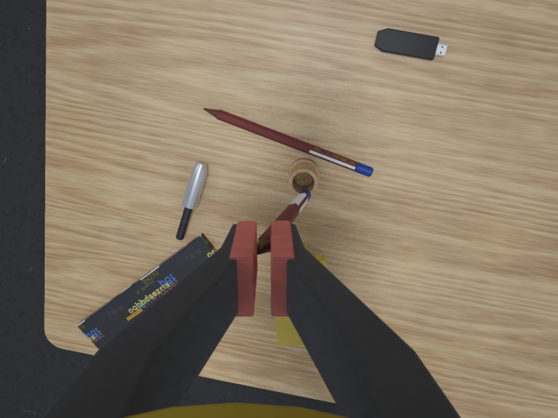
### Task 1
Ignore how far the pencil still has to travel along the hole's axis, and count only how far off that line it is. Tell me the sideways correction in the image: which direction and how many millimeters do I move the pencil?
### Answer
Left, 2 mm
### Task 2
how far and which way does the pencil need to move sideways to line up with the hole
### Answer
2 mm left
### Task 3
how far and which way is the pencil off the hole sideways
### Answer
2 mm right
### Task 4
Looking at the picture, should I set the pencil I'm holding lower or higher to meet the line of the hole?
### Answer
higher
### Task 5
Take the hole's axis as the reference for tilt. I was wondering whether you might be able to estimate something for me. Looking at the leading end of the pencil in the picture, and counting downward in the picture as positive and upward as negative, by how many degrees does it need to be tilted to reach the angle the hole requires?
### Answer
-5°
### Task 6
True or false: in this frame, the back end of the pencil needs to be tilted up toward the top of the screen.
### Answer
False
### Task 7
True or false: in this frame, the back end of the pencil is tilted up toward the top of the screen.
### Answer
True
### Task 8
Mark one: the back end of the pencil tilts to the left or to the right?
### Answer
left
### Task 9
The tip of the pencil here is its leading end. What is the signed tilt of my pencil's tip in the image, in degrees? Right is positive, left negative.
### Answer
7°
